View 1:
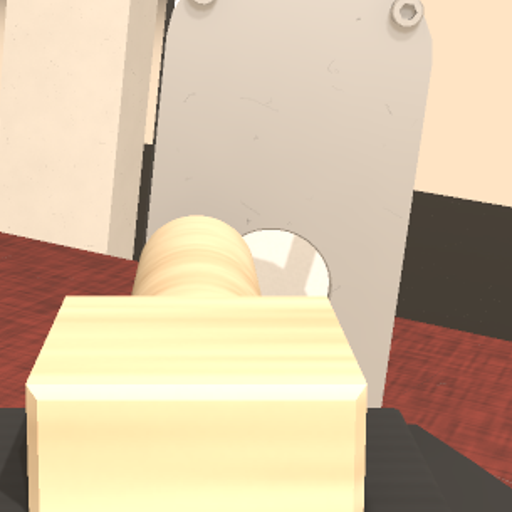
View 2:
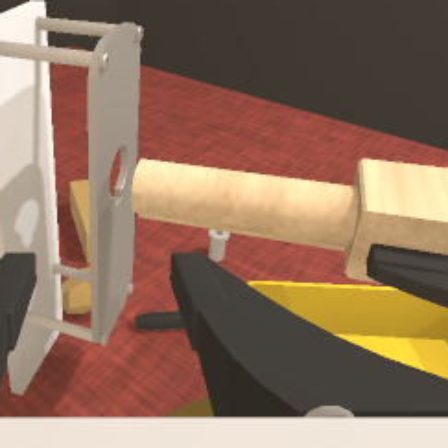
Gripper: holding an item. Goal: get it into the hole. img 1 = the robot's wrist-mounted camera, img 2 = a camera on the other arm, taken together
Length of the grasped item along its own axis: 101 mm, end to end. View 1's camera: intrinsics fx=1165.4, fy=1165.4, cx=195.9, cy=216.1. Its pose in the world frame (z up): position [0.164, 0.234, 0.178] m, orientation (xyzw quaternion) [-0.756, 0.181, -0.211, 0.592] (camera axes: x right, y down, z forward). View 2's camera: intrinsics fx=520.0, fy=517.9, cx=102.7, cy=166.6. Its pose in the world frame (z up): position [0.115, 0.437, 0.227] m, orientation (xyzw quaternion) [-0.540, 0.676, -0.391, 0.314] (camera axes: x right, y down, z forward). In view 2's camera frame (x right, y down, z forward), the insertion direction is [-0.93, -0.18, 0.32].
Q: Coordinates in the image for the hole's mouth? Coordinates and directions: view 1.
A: (270, 287)
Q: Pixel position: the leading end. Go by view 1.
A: (196, 273)
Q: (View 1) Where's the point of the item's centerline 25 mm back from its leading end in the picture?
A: (196, 311)
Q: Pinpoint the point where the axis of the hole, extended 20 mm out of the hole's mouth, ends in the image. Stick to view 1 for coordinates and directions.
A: (273, 320)
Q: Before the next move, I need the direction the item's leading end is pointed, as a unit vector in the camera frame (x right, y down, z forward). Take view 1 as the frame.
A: [0.00, -0.17, 0.98]
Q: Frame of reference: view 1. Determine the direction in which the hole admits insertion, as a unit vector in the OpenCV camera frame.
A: [0.04, -0.21, 0.98]
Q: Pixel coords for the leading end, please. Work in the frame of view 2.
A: (139, 185)
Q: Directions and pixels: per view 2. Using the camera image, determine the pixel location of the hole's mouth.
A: (119, 172)
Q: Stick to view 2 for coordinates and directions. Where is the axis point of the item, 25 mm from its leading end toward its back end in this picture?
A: (209, 195)
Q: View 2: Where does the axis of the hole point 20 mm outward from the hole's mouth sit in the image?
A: (168, 182)
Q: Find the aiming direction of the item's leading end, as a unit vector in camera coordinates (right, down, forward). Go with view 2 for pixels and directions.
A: [-0.94, -0.13, 0.31]
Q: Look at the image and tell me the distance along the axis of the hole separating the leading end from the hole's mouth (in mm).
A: 12
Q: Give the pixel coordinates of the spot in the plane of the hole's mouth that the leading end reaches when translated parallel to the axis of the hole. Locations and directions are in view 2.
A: (106, 179)
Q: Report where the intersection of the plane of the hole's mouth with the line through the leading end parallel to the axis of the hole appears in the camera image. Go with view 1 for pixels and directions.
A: (199, 255)
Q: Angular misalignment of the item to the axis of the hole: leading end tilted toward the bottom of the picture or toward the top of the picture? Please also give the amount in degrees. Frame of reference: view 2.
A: 3.0° down
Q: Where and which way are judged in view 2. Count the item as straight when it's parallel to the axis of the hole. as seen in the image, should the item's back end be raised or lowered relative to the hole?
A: it should be lowered.
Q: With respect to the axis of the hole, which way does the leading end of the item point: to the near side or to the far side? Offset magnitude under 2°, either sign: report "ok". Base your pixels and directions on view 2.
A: ok
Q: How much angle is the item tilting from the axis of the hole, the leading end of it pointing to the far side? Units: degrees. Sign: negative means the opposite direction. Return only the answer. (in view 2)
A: -0.7
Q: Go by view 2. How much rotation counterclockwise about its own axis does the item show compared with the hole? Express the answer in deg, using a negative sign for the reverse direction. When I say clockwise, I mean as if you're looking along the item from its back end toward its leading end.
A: 6.1
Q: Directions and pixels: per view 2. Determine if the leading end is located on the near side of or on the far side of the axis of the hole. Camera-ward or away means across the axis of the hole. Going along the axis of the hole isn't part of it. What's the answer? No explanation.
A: Near side
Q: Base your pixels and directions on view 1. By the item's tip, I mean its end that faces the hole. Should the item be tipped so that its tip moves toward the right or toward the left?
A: Its tip should move toward the right.
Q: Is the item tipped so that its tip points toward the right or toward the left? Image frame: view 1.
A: Its tip points toward the left.
